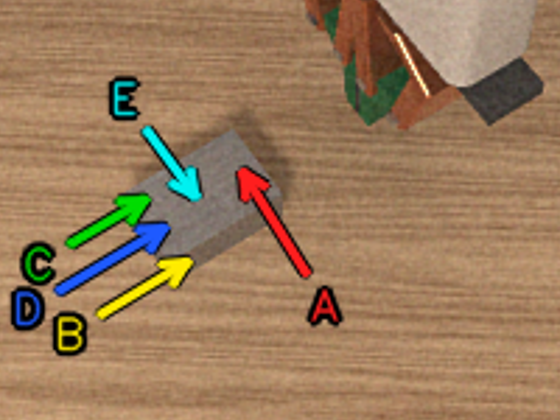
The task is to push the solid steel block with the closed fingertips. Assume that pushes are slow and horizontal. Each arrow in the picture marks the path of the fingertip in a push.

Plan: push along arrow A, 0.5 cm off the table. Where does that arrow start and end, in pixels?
From [306, 273] to [243, 172]

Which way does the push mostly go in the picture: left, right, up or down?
up

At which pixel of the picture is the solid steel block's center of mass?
[203, 205]

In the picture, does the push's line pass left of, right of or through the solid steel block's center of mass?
Right of it

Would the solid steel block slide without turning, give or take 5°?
No
